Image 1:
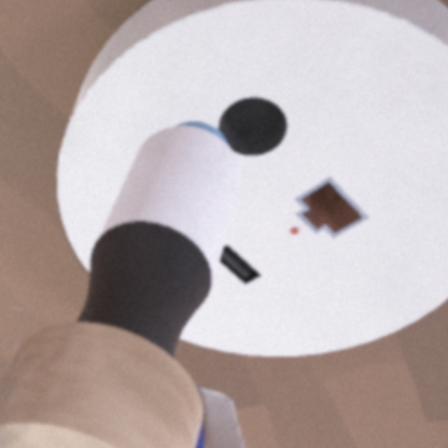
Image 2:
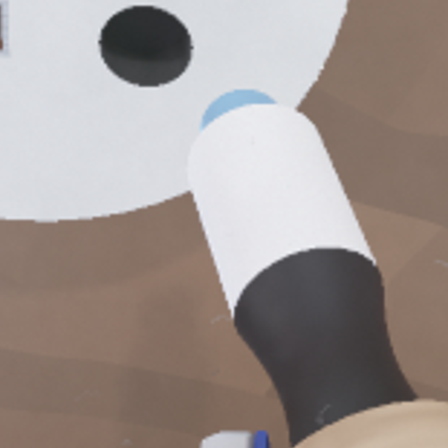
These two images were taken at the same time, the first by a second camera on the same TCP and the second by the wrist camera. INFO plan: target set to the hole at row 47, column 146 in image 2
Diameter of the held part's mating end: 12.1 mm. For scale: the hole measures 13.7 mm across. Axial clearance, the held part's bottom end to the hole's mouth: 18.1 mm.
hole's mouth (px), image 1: (252, 127)
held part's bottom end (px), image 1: (196, 149)
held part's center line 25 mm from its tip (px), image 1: (165, 232)
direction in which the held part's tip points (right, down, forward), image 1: [0.29, -0.72, 0.64]
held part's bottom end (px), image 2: (241, 123)
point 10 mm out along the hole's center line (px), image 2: (152, 90)
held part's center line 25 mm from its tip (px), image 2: (287, 246)
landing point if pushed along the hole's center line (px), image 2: (225, 46)
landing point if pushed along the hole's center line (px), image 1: (205, 94)
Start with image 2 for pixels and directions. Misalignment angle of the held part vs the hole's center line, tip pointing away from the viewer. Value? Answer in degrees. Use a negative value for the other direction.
0
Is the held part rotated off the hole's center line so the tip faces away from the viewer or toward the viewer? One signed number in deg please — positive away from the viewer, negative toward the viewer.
0
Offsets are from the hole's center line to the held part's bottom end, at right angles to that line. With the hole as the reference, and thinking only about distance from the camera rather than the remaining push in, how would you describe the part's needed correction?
Closer to the camera
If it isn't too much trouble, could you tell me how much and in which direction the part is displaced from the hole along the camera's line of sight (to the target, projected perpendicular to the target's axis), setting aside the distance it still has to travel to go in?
1.1 mm away from the camera
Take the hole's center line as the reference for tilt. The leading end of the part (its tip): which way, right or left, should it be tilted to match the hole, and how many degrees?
Right, 7°
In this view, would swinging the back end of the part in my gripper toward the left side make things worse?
No
